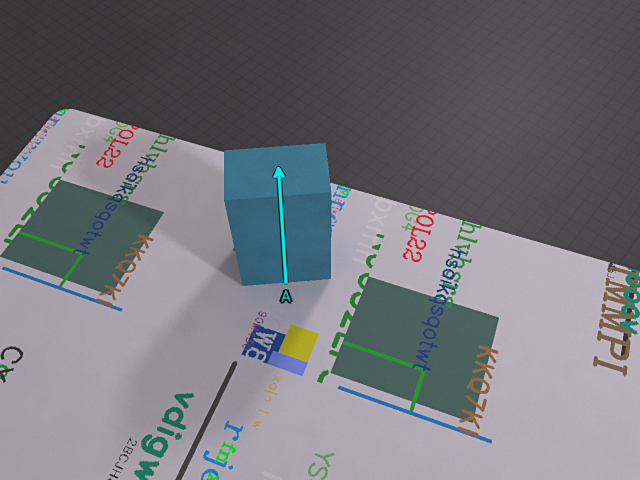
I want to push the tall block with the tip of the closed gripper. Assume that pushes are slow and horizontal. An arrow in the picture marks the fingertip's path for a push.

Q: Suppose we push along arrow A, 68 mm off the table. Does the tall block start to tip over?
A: Yes
